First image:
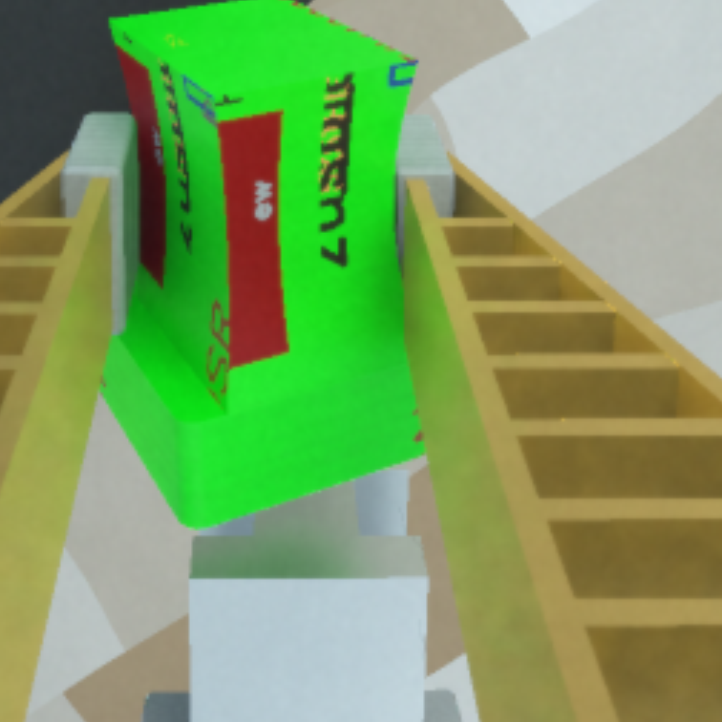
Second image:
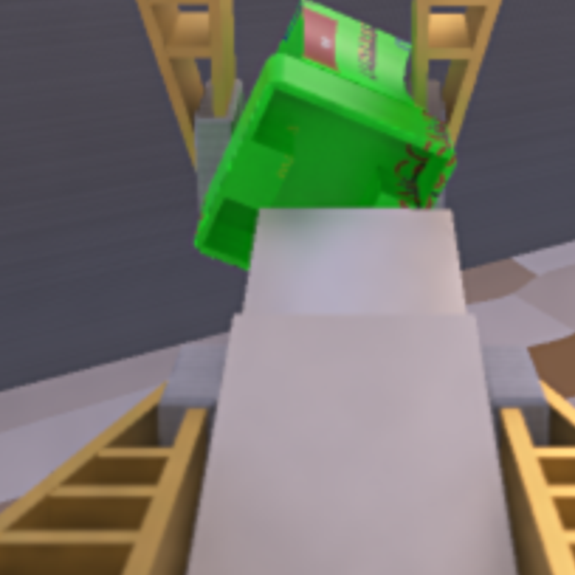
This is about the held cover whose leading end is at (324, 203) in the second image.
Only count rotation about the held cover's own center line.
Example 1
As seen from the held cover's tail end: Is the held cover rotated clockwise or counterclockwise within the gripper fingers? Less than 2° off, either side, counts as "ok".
Counterclockwise
